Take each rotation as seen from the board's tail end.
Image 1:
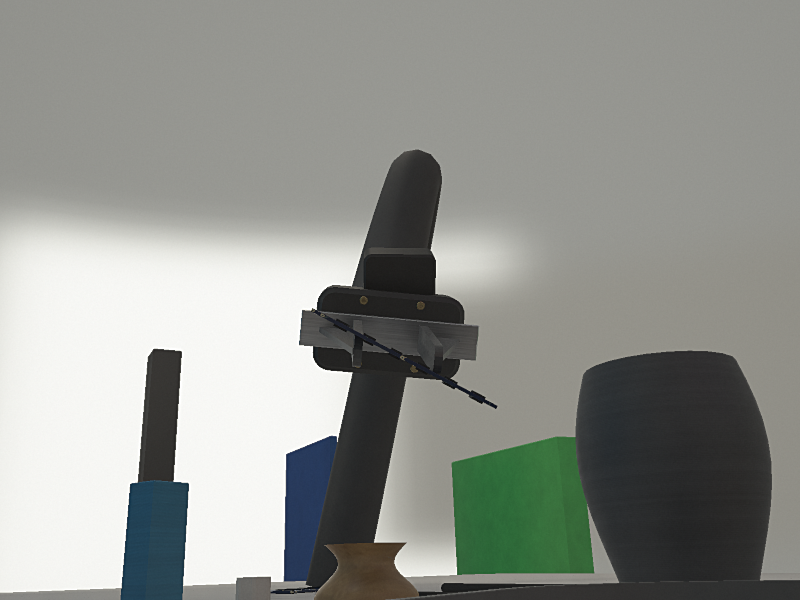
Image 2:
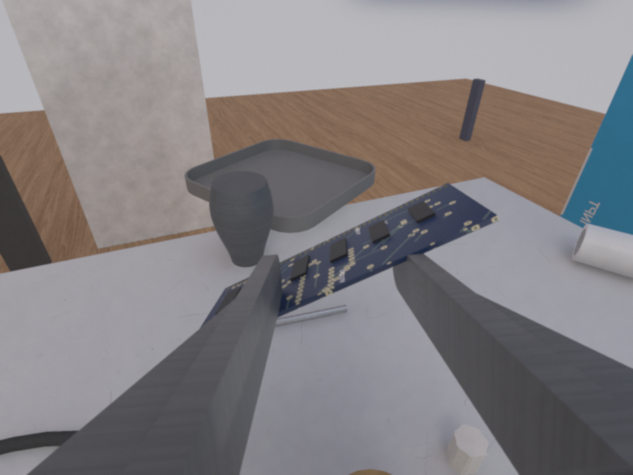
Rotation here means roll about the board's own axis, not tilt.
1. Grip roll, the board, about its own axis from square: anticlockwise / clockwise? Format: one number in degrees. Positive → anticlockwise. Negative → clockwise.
23
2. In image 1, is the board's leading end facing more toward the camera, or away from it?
Toward
